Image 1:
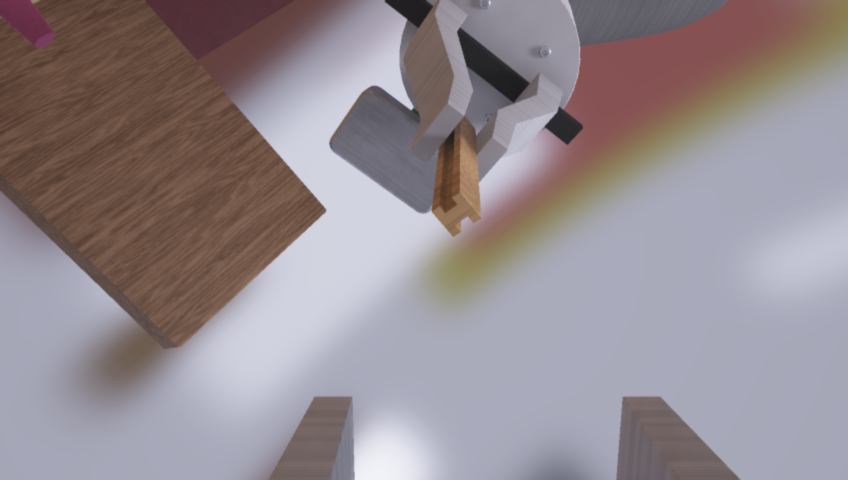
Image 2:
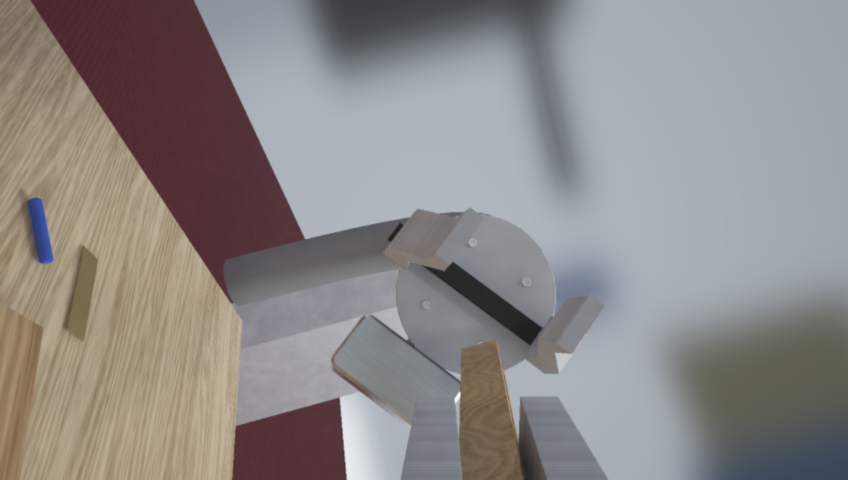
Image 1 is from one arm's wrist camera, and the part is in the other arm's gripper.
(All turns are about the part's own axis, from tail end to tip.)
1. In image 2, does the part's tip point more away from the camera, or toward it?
Away
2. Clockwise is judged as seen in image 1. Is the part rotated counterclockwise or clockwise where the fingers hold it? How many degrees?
15.1° clockwise
